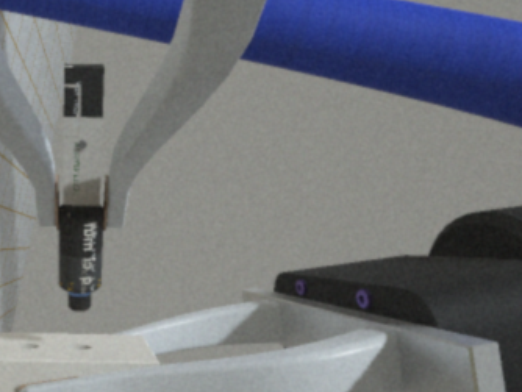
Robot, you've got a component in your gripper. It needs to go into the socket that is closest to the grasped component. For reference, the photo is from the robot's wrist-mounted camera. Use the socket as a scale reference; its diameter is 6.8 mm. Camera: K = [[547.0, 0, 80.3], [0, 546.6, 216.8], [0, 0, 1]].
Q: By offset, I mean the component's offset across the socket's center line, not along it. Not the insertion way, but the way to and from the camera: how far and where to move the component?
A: 3.4 mm farther from the camera
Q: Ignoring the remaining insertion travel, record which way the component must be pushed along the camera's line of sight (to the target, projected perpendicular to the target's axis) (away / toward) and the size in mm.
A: Away, 3.4 mm
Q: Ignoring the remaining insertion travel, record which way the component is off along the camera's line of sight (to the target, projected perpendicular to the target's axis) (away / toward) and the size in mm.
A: Toward, 3.4 mm
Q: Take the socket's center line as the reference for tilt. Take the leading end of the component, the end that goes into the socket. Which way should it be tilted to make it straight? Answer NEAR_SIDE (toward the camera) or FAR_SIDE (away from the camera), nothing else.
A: NEAR_SIDE
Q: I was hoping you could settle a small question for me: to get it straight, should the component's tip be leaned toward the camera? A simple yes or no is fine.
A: Yes
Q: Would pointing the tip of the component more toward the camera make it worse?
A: No
